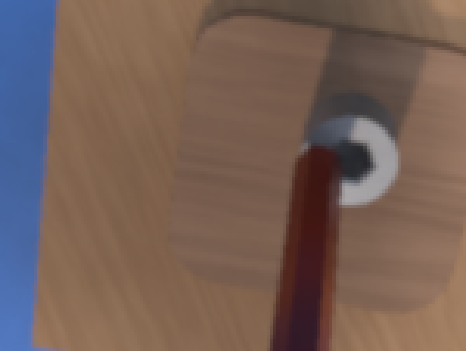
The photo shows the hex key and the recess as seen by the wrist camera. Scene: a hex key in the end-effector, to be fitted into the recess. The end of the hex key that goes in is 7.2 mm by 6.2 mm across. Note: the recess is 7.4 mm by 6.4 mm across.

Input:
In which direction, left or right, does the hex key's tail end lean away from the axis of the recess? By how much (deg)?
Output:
left, 0.3°
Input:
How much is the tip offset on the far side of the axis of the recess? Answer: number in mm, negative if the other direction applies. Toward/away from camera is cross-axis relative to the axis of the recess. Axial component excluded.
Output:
-0.4
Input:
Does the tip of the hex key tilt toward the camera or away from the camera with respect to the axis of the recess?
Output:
toward
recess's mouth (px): [349, 161]
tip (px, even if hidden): [319, 163]
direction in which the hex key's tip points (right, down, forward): [0.05, -0.52, 0.85]
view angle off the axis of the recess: 25.2°
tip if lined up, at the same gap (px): [348, 167]
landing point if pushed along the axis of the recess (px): [319, 157]
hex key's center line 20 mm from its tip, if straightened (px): [313, 226]
